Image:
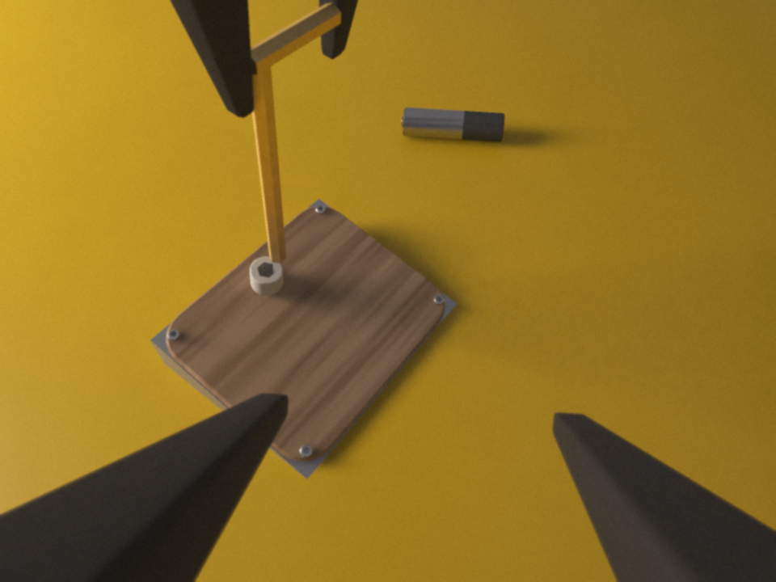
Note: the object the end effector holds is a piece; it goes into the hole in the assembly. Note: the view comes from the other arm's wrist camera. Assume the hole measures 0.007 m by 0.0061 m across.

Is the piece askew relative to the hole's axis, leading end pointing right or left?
right
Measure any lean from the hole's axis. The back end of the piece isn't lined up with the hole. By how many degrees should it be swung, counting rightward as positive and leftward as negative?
+3.4°
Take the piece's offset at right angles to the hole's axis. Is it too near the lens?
No
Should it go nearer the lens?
Yes
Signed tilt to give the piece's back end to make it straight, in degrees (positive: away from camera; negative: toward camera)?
-4.9°
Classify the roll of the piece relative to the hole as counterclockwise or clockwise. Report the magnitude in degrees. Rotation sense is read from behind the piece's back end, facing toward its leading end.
counterclockwise, 0.3°
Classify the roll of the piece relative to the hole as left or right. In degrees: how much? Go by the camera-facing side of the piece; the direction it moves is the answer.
right, 0.3°
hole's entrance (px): [266, 269]
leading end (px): [277, 257]
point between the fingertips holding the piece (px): [289, 80]
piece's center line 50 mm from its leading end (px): [267, 155]
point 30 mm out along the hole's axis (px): [264, 221]
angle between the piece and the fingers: 0.0°
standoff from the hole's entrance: 1.6 mm
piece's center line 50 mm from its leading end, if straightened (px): [278, 166]
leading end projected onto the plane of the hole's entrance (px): [277, 259]
